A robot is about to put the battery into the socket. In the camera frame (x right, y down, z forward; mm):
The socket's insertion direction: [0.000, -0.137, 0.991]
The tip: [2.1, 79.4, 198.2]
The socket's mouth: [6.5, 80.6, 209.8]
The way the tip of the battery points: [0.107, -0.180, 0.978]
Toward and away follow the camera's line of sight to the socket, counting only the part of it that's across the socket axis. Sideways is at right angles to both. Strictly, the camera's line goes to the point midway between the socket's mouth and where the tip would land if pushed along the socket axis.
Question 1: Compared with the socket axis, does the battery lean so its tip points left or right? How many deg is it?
6° right
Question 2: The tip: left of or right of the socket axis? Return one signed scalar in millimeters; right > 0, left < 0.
-4.3
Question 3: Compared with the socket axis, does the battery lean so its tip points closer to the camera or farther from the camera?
closer
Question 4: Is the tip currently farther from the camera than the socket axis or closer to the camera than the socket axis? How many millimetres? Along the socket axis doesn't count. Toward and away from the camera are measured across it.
2.9 mm closer
